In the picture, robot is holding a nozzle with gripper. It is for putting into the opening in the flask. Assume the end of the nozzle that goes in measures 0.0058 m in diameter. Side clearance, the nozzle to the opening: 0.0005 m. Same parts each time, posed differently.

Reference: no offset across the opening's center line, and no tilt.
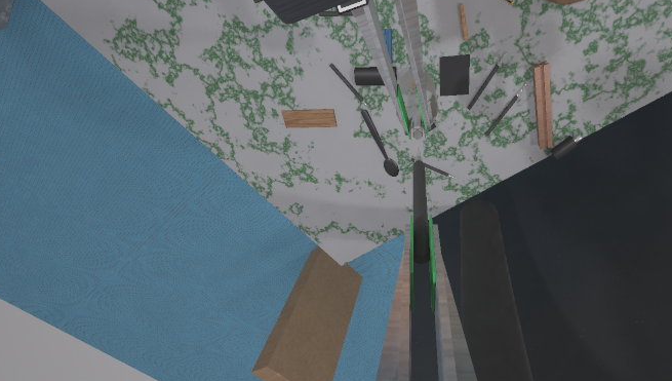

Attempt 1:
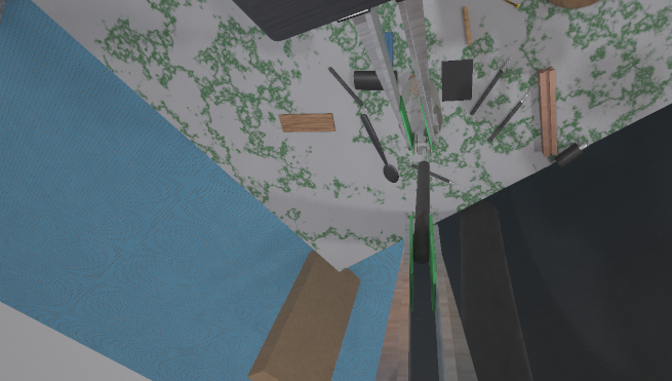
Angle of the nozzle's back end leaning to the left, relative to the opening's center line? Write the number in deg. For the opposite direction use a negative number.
2.5

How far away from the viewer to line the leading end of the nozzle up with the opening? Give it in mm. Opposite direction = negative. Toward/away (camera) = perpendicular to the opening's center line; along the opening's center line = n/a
1.3

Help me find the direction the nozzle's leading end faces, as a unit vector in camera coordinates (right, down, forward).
[0.09, -0.61, 0.79]

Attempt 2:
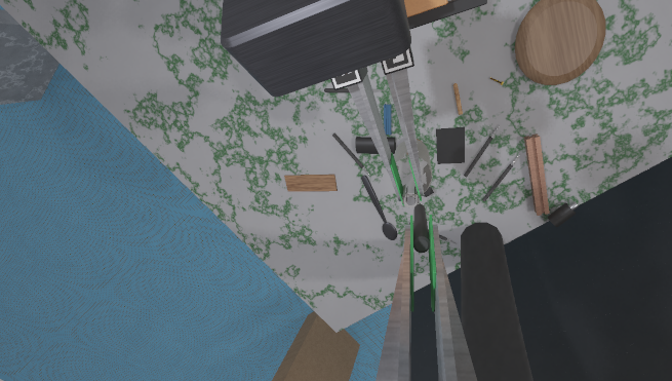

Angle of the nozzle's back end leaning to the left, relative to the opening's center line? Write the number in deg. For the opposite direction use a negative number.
0.2

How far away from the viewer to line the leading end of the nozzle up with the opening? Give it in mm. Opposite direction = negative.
-1.0

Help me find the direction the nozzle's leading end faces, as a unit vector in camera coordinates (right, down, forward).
[0.07, -0.21, 0.98]

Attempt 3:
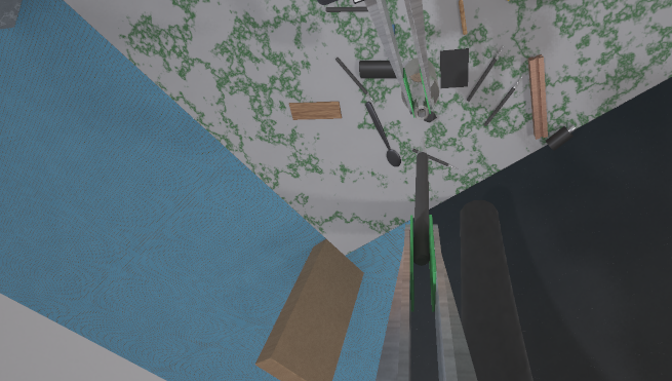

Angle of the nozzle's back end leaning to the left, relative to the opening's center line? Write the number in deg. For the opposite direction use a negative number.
2.0

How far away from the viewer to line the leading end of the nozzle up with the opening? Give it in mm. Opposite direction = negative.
5.9

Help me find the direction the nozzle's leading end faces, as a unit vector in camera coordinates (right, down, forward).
[0.08, -0.68, 0.73]
